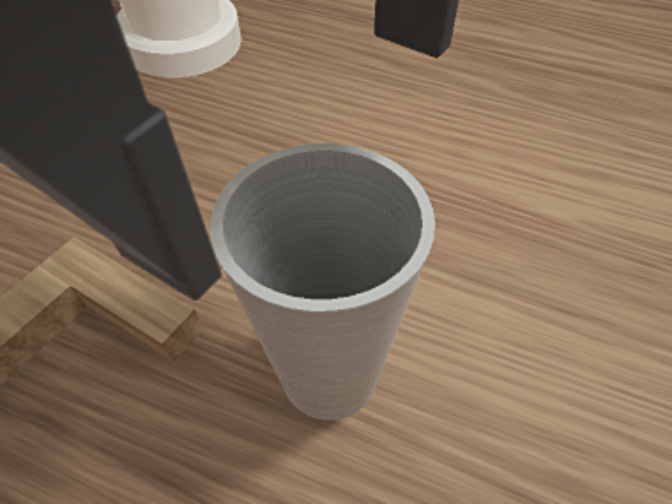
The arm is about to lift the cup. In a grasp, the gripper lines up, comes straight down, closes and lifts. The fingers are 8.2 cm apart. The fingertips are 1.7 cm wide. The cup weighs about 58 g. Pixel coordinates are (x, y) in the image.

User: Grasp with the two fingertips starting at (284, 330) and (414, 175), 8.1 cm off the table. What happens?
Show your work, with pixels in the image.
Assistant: Way in: a finger hits the cup at (301, 302).
Answer: A finger hits the cup on the way in.
